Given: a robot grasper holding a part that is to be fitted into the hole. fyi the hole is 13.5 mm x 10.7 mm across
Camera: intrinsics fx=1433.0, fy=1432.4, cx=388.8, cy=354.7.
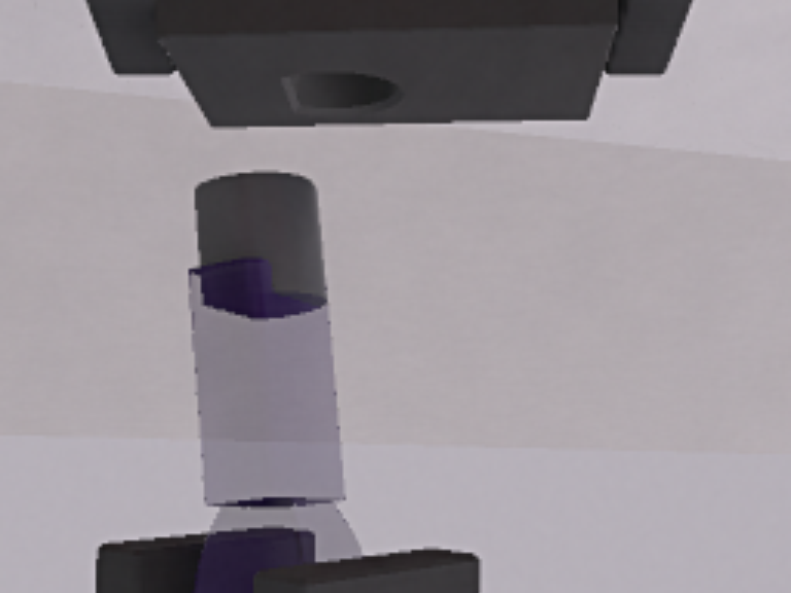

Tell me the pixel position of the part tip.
(252, 190)

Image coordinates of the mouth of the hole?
(332, 95)

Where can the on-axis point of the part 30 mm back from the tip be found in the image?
(277, 491)

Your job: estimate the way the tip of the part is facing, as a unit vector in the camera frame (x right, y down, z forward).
[-0.09, -0.98, 0.16]

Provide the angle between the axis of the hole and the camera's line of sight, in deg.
72°

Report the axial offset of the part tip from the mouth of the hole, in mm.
11.1 mm

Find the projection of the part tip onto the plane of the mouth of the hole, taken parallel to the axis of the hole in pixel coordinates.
(253, 81)

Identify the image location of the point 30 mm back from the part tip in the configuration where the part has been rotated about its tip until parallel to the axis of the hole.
(251, 493)

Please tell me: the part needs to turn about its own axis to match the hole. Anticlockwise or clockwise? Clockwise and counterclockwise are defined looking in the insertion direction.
clockwise

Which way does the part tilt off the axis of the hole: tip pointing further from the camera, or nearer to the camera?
further

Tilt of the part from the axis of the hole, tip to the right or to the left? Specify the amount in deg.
left, 5°

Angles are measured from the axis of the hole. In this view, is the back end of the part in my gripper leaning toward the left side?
No

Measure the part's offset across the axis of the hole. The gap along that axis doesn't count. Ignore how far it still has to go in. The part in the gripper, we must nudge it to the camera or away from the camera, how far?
Away from the camera, 4.0 mm.

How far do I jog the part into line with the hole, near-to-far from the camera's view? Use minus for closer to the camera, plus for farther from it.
+4.0 mm
